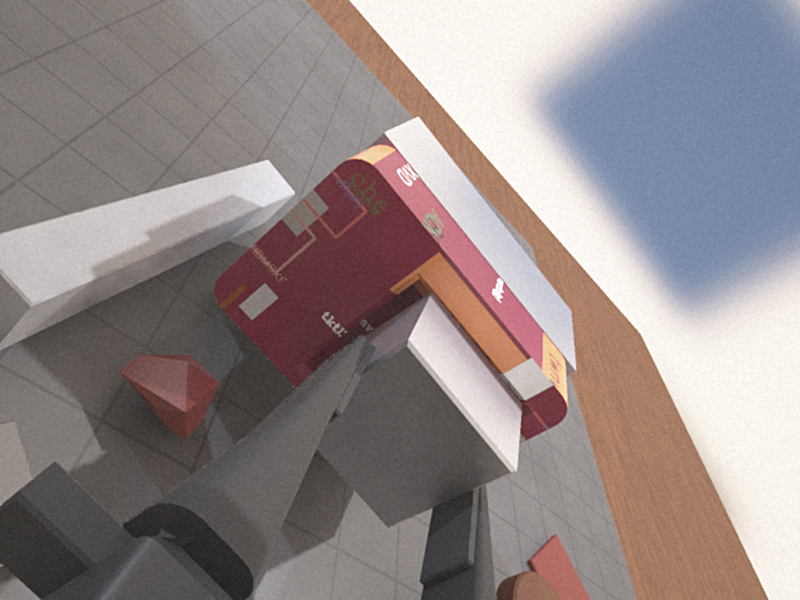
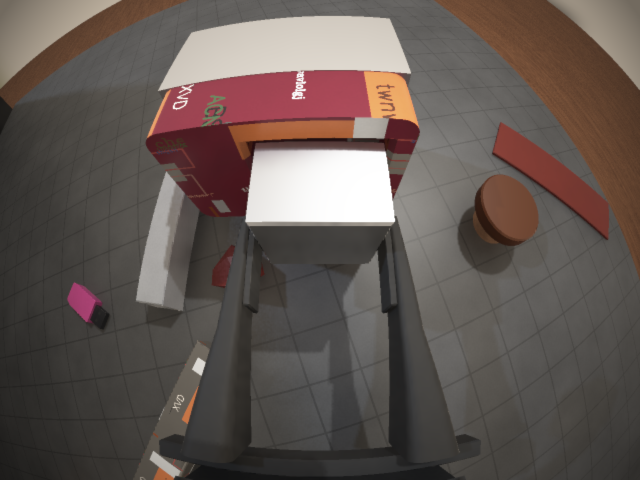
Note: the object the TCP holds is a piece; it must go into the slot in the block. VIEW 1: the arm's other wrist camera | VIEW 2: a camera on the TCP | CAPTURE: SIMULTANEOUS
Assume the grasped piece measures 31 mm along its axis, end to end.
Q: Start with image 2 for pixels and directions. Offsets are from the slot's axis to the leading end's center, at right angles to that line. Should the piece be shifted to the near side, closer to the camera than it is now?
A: No
